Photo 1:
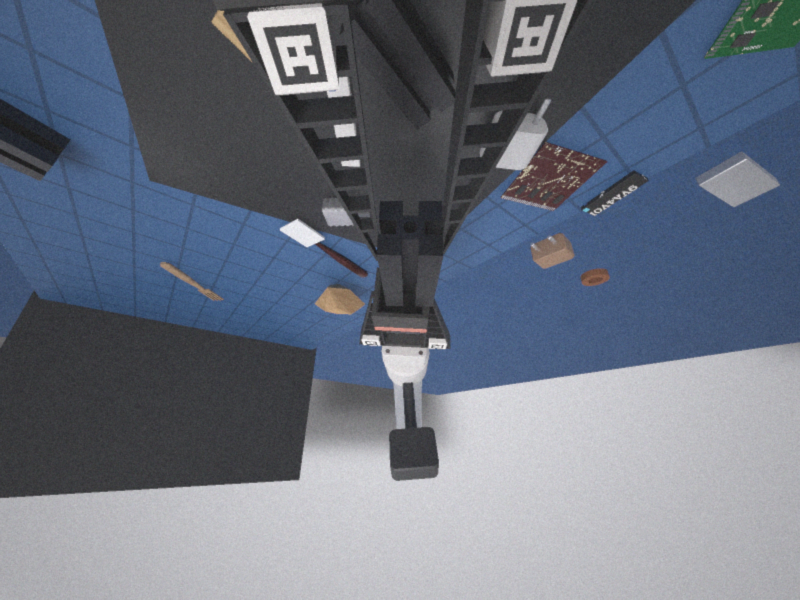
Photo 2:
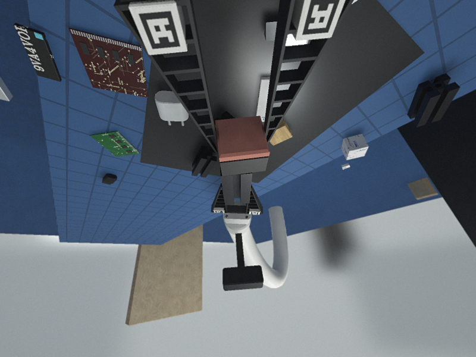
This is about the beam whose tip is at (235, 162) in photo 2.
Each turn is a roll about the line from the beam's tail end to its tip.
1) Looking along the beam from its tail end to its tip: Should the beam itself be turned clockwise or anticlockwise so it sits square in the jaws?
anticlockwise
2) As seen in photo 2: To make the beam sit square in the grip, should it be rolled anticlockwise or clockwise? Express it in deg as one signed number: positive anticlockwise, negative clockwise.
-8
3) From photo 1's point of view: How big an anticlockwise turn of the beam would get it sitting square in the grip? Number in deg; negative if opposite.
+8
